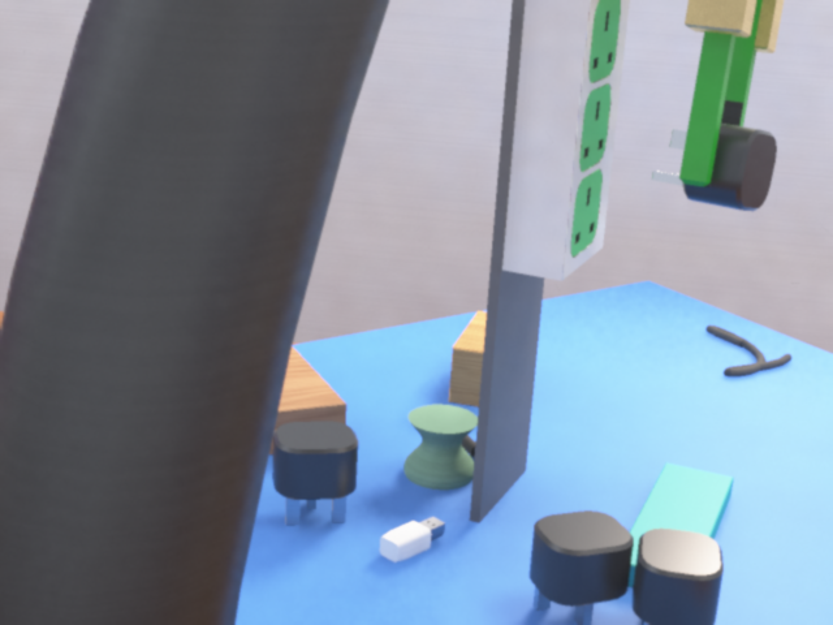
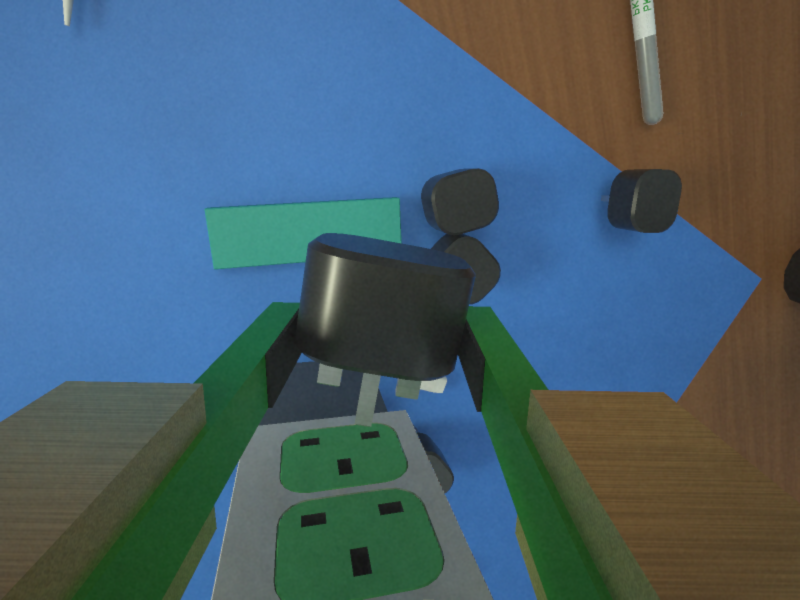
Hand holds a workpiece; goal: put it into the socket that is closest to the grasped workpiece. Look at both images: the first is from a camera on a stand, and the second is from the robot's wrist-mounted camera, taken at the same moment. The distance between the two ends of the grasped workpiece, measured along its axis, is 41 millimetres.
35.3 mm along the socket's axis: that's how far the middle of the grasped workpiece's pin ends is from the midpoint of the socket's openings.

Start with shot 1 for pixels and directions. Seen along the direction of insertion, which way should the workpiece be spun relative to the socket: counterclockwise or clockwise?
It should be spun counterclockwise.
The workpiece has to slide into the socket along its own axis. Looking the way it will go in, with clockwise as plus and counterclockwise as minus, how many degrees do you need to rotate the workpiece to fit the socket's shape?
-11.9°
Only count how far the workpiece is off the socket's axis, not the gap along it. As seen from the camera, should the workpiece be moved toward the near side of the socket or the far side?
far
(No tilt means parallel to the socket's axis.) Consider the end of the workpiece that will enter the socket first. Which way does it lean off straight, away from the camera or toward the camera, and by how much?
Away from the camera, 10.4°
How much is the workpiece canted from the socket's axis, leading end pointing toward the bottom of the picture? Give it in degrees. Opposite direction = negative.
-1.6
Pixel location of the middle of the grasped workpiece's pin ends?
(669, 155)
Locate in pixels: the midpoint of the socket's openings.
(595, 127)
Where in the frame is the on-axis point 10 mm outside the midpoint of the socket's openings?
(617, 130)
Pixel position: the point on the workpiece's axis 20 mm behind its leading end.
(711, 163)
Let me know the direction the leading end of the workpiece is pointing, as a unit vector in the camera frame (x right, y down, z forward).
[-0.82, -0.22, 0.52]
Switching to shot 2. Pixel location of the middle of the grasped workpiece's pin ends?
(365, 404)
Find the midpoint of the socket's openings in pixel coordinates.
(356, 538)
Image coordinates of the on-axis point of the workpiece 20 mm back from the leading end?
(378, 332)
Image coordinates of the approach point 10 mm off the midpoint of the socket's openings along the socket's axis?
(356, 506)
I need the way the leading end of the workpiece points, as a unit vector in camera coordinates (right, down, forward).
[-0.18, 0.96, 0.23]
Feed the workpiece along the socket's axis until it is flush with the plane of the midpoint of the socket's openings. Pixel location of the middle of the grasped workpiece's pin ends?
(368, 518)
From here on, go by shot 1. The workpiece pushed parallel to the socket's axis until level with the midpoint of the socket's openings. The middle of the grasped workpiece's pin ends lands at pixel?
(591, 144)
